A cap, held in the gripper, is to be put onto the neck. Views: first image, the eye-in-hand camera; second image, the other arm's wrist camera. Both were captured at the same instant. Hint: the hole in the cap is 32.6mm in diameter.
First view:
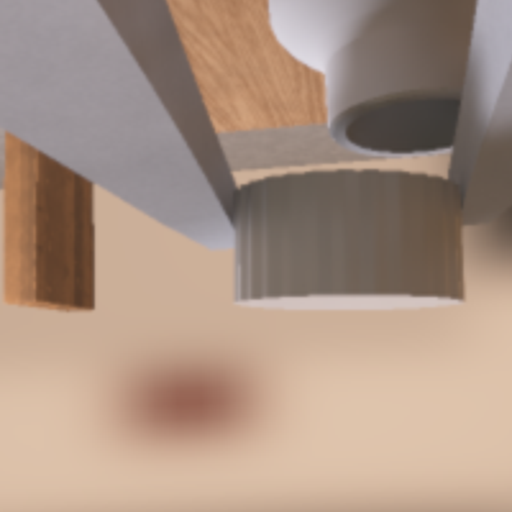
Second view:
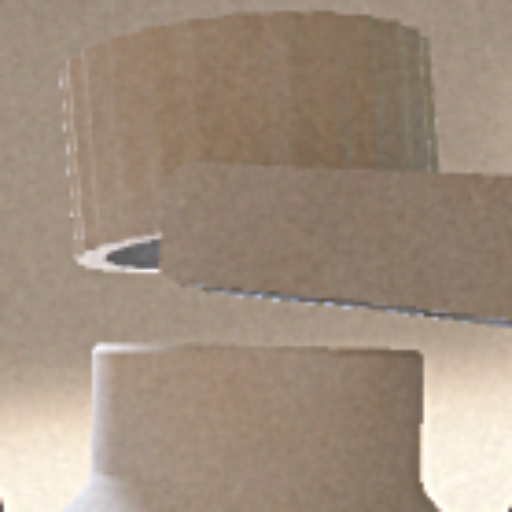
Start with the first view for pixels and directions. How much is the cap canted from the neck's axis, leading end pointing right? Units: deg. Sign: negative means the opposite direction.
+3
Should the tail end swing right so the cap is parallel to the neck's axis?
Yes
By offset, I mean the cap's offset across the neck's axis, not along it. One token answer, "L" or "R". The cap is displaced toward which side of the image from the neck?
L
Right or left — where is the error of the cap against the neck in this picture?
Left
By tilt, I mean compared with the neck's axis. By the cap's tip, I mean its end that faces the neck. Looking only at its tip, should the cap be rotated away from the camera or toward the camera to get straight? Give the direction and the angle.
Away from the camera, 6°
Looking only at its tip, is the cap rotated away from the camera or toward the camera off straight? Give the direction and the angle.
Toward the camera, 6°
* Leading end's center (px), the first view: (346, 192)
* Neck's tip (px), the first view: (420, 128)
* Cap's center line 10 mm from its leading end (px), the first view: (347, 250)
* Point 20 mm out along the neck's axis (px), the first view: (431, 240)
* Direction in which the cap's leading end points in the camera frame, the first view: [0.00, -0.98, 0.17]
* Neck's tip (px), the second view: (258, 348)
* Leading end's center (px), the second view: (260, 247)
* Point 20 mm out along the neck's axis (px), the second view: (262, 137)
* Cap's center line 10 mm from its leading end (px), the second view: (252, 152)
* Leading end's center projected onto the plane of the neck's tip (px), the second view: (258, 350)
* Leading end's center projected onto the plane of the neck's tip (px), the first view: (342, 134)
